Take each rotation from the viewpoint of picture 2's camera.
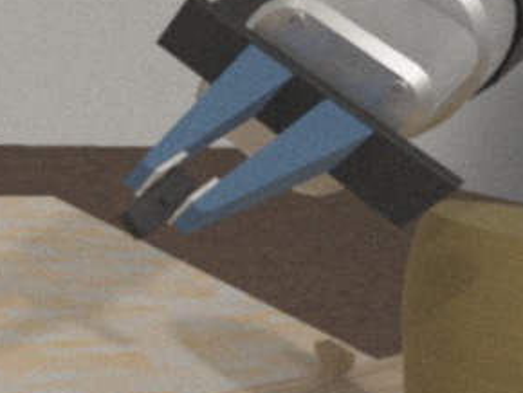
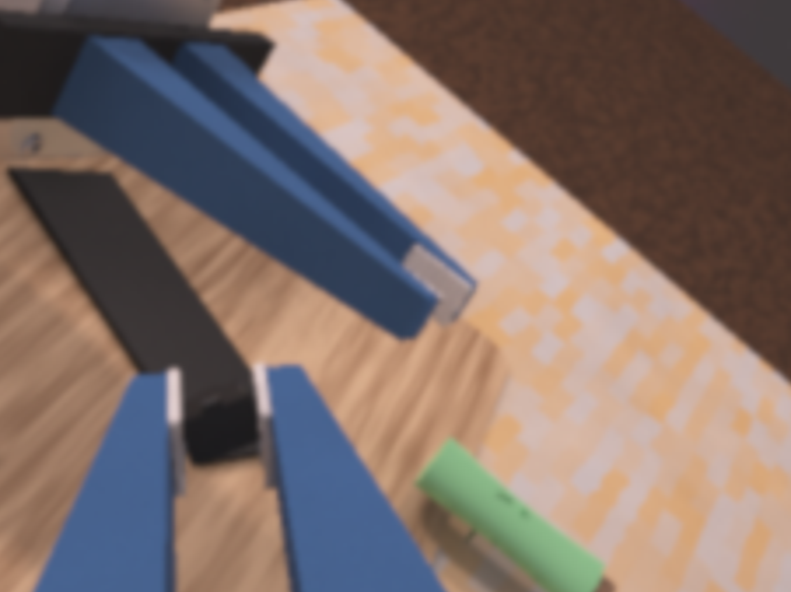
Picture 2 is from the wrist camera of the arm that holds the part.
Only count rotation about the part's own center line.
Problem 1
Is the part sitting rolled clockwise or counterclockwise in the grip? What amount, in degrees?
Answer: 17.6 degrees counterclockwise
